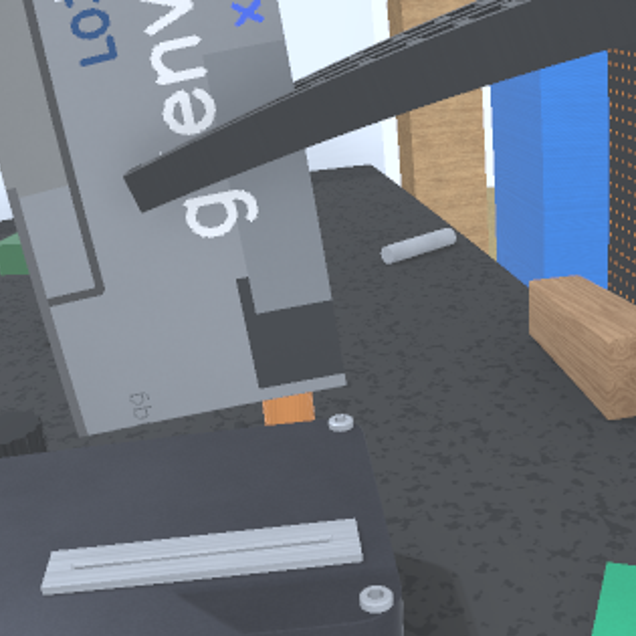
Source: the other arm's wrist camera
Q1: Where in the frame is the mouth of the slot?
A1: (199, 553)
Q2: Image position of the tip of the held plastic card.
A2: (210, 410)
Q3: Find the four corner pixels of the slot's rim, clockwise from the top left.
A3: (78, 564), (324, 537), (325, 541), (77, 567)
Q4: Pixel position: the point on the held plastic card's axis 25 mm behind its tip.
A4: (182, 291)
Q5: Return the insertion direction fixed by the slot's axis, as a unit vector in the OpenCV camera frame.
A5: [0.10, 0.85, 0.52]
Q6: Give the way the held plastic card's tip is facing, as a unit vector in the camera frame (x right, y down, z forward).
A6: [0.18, 0.84, 0.51]
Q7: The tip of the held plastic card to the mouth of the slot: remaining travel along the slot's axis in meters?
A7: 0.0303 m
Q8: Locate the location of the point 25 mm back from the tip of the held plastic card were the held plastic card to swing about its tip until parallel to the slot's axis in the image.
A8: (191, 290)
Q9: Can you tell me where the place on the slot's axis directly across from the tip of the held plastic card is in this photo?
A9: (175, 423)
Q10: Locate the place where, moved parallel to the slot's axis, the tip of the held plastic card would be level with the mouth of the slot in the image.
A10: (231, 539)
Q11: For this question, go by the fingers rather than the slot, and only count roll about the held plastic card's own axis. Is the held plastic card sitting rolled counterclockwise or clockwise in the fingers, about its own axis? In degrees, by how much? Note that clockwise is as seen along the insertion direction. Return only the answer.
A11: 1.2° counterclockwise
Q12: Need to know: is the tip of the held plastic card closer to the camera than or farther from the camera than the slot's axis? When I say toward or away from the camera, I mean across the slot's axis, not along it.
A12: Farther
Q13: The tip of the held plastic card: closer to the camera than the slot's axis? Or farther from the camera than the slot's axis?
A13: Farther
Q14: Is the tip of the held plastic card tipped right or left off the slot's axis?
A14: Right
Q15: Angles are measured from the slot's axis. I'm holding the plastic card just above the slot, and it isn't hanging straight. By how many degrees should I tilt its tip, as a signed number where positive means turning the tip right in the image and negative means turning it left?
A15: -4.2°
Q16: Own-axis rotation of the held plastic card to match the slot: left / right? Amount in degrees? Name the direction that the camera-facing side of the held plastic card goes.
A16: 1.1° left
